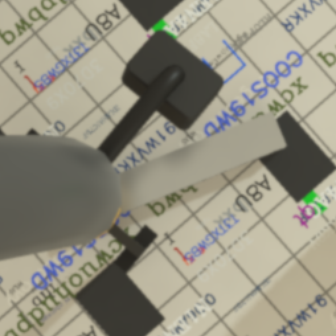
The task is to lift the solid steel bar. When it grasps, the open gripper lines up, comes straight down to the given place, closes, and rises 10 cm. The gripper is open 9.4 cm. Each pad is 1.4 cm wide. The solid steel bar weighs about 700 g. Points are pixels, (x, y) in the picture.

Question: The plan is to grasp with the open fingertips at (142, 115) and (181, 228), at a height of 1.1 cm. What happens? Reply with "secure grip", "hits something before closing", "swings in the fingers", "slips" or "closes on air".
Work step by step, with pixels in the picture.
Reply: Way in: clear.
The fingers overlap it by 0.8 cm from their tips.
Width at the pads: 2.9 cm
Once gripped, the pads press on it head-on.
Weight: about 700 g
Center of mass: (179, 169), 1.3 cm horizontally from the middle of where it's gripped
The pads can hold that.
Answer: secure grip
